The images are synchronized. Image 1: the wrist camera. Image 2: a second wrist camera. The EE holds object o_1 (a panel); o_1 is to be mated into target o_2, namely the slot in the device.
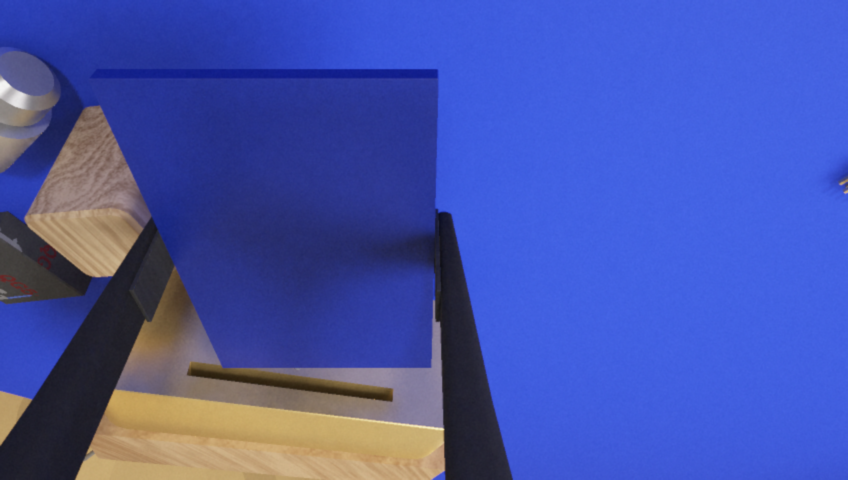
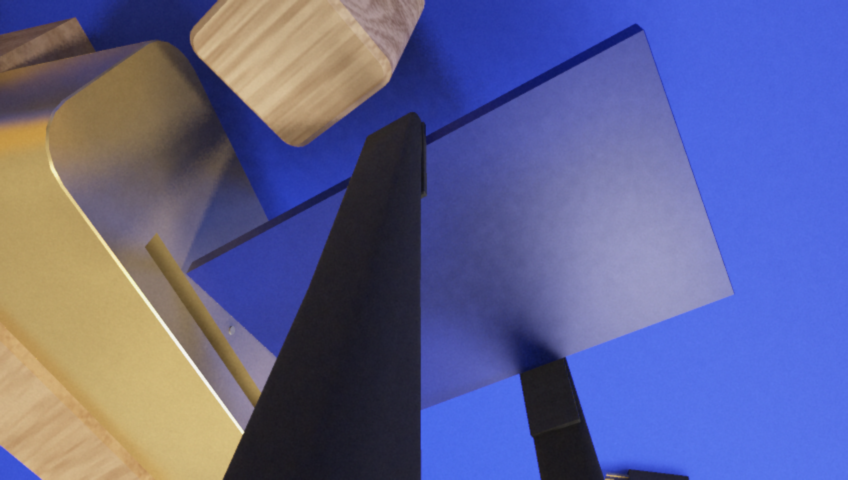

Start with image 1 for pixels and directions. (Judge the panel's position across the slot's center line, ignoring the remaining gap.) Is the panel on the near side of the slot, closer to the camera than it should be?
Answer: No
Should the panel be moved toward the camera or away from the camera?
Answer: toward the camera
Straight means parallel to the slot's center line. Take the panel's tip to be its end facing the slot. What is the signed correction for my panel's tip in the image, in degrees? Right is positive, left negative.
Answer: -19°
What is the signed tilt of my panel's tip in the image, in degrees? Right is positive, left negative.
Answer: 19°
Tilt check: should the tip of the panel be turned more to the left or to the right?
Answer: left
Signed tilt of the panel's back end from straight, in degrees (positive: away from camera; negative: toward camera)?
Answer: +6°
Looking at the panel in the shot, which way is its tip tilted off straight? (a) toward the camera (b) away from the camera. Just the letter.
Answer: a
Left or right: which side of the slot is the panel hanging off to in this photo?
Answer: right
